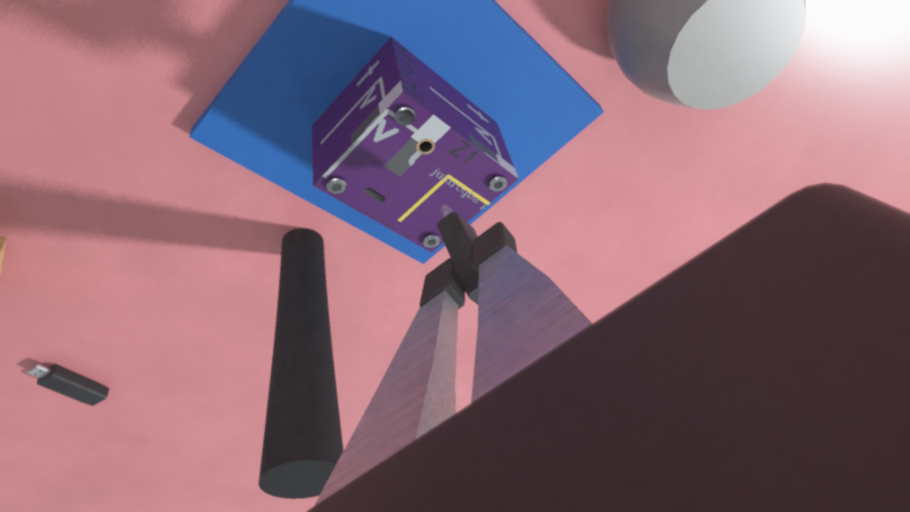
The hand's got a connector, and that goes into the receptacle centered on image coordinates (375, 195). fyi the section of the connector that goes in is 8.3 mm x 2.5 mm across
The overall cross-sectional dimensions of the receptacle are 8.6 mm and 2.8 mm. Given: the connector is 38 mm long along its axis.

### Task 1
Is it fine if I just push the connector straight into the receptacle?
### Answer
No. Swing the connector's back end 7° to the left, pivoting on its tip. Turn it 10° anticlockwise, as seen from its back end. Shift the connector 22.9 mm to the left and 4.0 mm further from the camera. Then push it straight in.
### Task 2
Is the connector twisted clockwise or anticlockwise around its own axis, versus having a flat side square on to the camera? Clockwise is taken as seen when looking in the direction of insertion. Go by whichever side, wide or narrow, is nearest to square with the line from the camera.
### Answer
anticlockwise
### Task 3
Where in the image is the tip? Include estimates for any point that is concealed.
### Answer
[449, 212]
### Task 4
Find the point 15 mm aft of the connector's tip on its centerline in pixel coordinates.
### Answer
[463, 243]
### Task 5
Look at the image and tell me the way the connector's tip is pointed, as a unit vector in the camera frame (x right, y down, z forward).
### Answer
[-0.29, -0.68, 0.67]
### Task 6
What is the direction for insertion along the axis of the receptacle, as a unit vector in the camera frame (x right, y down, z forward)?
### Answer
[-0.17, -0.72, 0.67]
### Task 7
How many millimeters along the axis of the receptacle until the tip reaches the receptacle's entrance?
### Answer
19.4 mm
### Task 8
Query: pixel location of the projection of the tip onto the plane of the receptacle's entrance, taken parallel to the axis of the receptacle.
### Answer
[439, 174]
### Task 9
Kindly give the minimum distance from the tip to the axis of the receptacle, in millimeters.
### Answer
23.2
